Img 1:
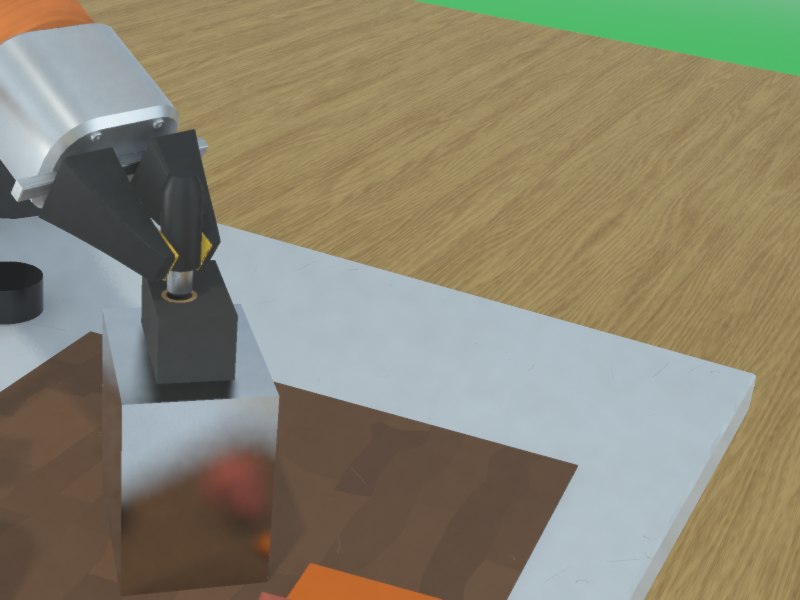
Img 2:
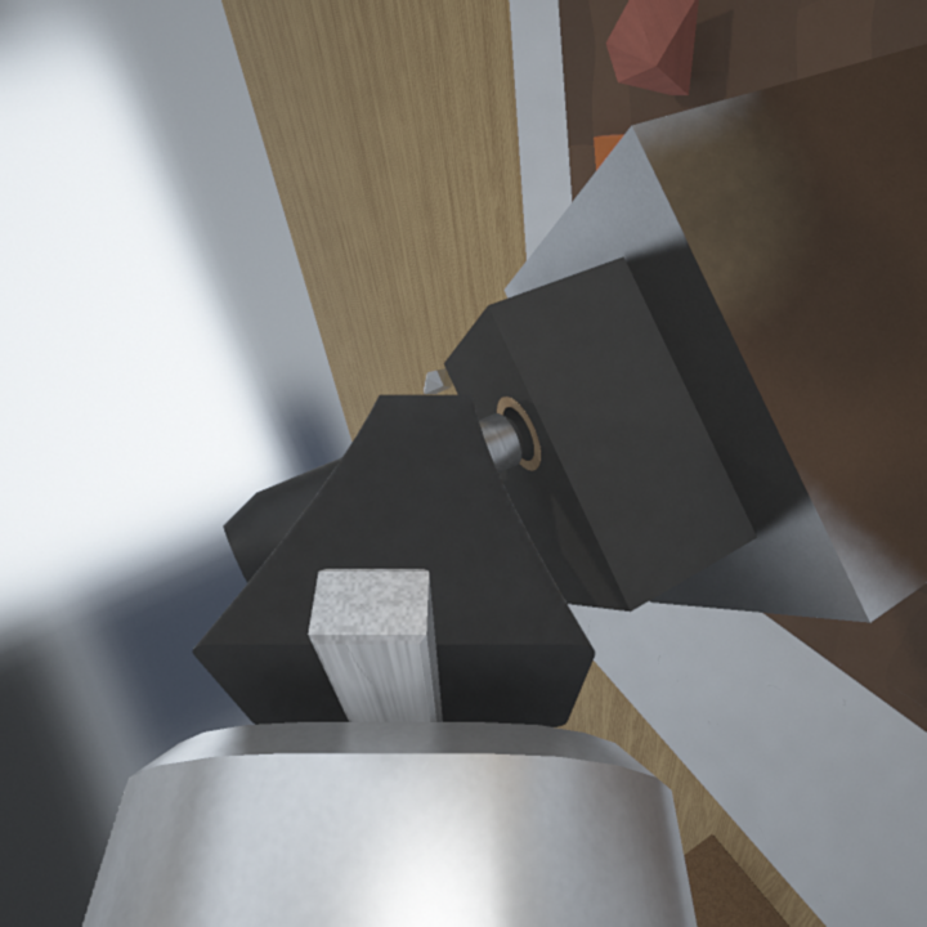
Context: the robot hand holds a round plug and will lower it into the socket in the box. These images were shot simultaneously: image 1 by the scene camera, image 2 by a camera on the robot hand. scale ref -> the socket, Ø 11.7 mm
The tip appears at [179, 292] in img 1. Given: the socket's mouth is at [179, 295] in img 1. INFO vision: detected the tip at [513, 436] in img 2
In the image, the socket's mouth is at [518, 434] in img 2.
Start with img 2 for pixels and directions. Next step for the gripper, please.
It's lined up and straight, so slide it straight in.
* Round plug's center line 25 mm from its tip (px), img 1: [180, 240]
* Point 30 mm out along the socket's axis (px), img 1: [181, 232]
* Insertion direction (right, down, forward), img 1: [-0.09, 0.91, 0.41]
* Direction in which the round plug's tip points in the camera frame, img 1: [-0.09, 0.90, 0.42]
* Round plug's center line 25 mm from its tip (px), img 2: [399, 485]
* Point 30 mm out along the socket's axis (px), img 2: [381, 494]
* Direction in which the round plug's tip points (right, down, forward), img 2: [0.87, -0.38, 0.31]
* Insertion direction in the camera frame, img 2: [0.87, -0.39, 0.31]
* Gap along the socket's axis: 1.2 mm
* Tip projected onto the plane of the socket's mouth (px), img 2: [518, 434]
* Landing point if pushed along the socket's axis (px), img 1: [179, 295]
